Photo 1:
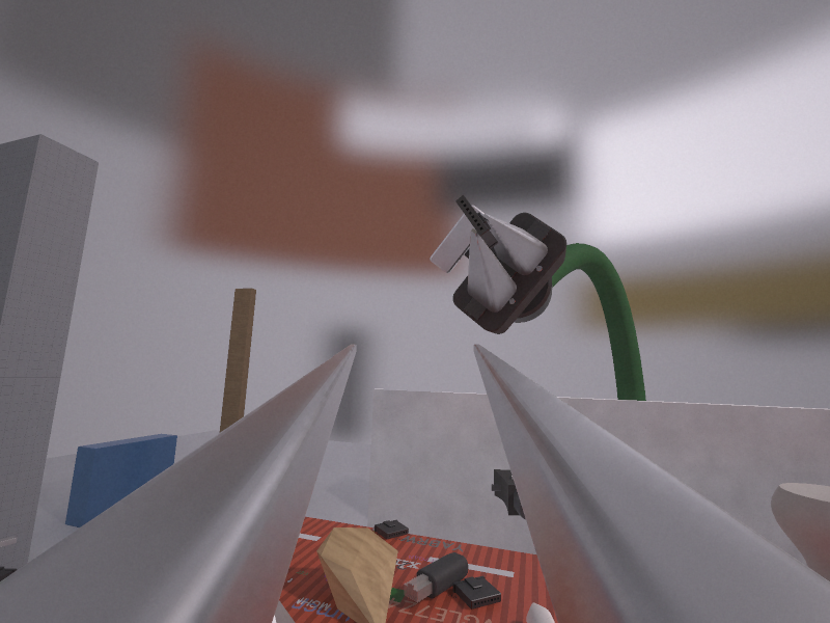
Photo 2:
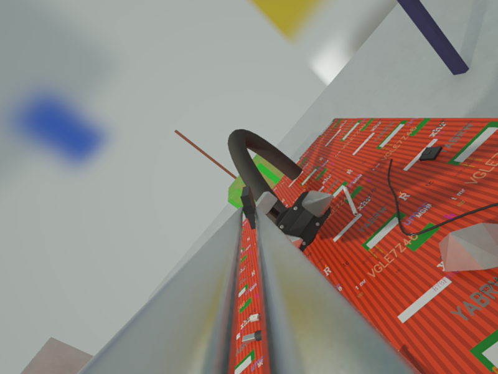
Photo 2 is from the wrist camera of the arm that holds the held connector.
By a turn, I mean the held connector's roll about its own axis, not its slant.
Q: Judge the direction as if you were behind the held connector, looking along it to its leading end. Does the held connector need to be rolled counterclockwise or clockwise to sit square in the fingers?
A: clockwise
